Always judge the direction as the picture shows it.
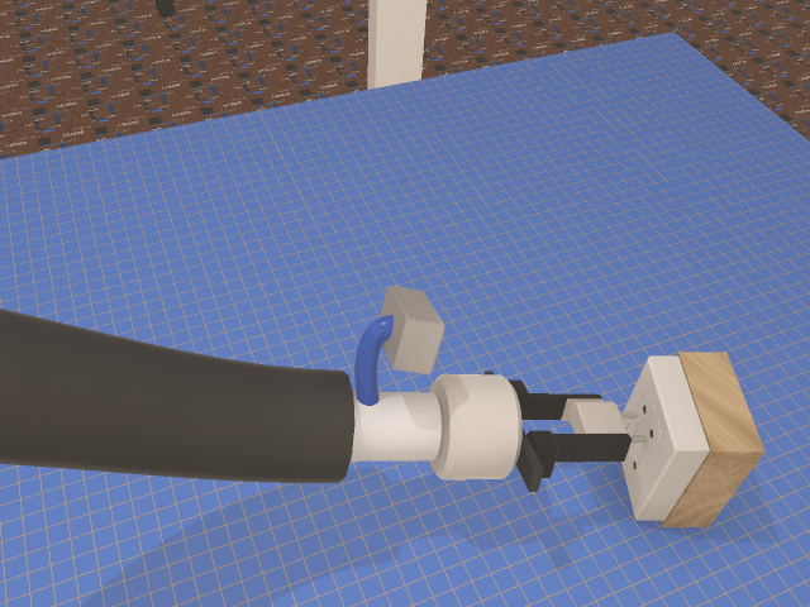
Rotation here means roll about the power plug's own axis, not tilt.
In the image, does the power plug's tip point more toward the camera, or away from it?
away
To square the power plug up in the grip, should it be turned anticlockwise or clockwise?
anticlockwise
